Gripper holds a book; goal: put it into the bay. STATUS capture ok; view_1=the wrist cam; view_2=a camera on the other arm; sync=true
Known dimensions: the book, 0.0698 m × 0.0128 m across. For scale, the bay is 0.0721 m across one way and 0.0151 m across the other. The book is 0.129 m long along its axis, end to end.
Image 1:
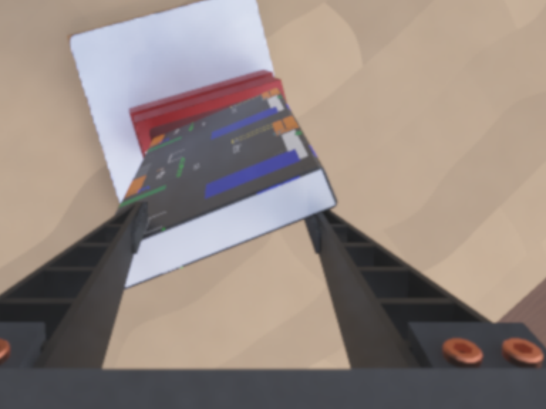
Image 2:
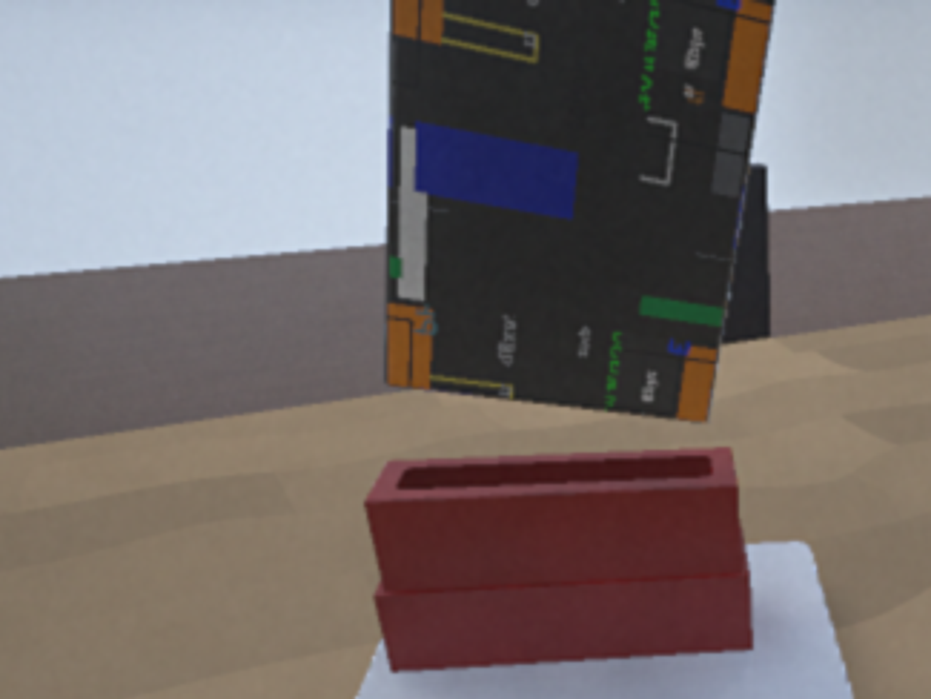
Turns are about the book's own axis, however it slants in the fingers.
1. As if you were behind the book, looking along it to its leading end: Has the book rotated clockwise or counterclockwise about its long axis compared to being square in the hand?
counterclockwise

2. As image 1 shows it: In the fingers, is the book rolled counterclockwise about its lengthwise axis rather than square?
yes

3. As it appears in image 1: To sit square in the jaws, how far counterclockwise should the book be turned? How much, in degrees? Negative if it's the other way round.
-23

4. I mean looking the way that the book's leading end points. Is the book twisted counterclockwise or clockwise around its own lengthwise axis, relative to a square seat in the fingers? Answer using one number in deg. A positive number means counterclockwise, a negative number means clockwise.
23
